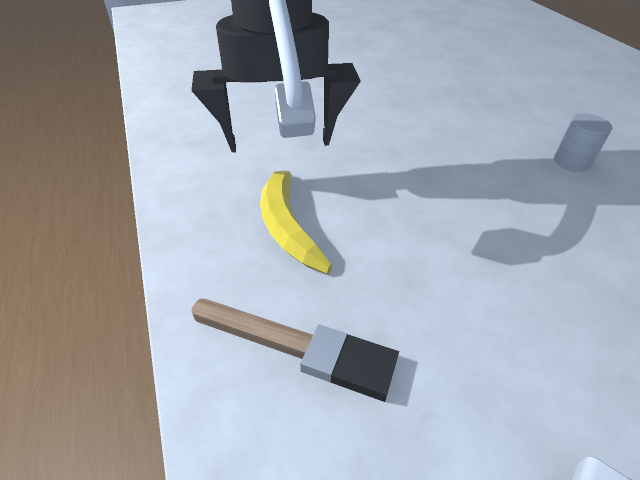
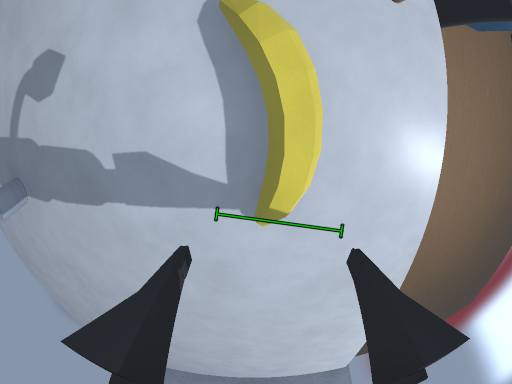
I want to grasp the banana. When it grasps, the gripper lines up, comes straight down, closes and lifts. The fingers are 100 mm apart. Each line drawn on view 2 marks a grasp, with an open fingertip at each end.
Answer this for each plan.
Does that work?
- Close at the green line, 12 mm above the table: No.
